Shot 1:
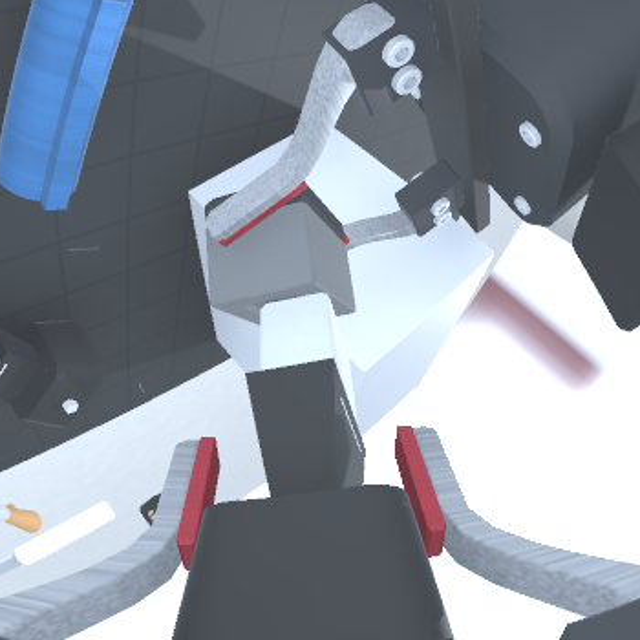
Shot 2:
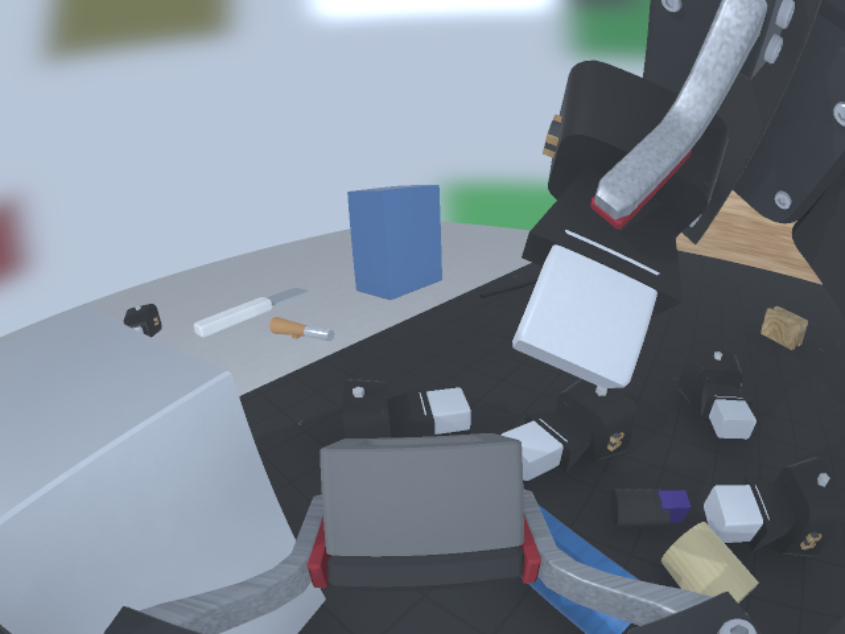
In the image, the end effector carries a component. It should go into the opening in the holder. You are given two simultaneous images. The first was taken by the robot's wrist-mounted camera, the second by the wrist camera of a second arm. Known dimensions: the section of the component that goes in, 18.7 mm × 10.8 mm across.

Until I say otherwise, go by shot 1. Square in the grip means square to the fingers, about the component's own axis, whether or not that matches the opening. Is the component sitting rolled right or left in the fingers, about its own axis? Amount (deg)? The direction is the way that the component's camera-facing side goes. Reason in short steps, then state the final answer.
Across its leading end, its midline runs from [276, 339] to [338, 327]
Square in the fingers, that would run from [275, 335] to [338, 331]
So it's rolled about 12° left
So: Left, 12°
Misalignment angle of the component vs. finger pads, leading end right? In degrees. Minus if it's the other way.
0
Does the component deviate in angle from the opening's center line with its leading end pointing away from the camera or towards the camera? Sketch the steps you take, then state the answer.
If it were straight, the component would be seen about 79° from end-on
It's seen about 51° from end-on
Its back end leans 79 - 51 = 28° towards the camera, so its leading end points away from the camera
So: Away
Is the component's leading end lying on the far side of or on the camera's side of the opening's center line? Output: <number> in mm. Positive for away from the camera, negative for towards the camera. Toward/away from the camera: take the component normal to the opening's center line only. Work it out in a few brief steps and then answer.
Shot 1: leading end at [307, 333], opening at [289, 310]
Shot 2: leading end at [566, 366], opening at [419, 441]
Let g be the gap along the axis, d the offset away from shot 1's camera, and s the offset to the right in shot 1
s ≈ 2.8 mm
In shot 1 it looks 4.2 mm out along the axis: 0.97 g + 0.24 d = 4.2
In shot 2 it looks 23.3 mm across the axis (right is positive): -0.95 d - 0.32 s = 23.3
Solving: g = 10.6 mm, d = -25.5 mm
So: -25.5
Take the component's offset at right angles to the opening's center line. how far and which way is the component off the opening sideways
2.8 mm right
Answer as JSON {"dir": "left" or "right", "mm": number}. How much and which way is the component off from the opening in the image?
{"dir": "right", "mm": 2.8}
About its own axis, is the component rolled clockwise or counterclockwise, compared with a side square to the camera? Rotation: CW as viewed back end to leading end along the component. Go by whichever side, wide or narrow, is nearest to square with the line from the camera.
Counterclockwise
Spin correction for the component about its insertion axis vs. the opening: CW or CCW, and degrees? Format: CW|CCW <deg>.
CCW 10
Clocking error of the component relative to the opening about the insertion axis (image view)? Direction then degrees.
CW 10 deg
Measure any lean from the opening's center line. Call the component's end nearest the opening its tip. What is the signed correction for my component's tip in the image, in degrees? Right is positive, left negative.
-3°
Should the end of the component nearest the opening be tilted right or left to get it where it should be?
left
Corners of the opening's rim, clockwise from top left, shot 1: [246, 306], [296, 296], [327, 313], [282, 322]
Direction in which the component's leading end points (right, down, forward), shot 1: [-0.03, -0.59, 0.81]
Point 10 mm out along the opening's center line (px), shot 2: [417, 384]
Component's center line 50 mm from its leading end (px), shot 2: [637, 133]
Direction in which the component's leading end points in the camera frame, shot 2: [-0.42, 0.90, -0.12]
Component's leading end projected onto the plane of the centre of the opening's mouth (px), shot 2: [571, 434]
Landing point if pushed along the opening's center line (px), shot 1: [299, 272]
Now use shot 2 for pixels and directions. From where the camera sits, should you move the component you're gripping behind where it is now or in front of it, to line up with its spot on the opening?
Behind
